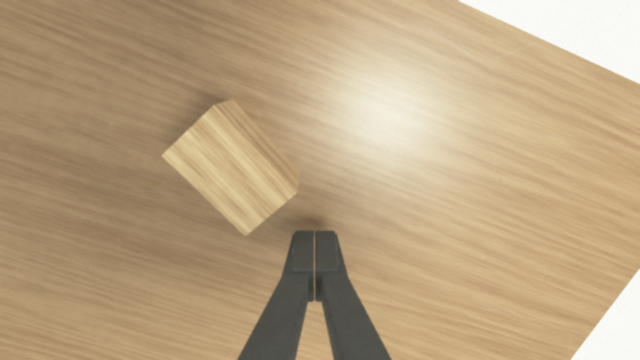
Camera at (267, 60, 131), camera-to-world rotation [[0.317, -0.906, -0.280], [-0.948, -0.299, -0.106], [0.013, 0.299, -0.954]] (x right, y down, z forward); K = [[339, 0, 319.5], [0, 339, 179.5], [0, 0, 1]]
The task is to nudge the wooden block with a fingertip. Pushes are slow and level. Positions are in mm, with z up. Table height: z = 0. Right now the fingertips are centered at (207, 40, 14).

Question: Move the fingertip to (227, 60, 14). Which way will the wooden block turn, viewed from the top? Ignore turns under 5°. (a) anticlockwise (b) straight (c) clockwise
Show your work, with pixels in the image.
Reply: The push goes from (314, 244) to (279, 183).
In the image, it goes mostly up.
The center of mass is at (238, 164).
The push's line passes right of the center of mass.
Pushing up, right of the center of mass, turns it counterclockwise.
Answer: a
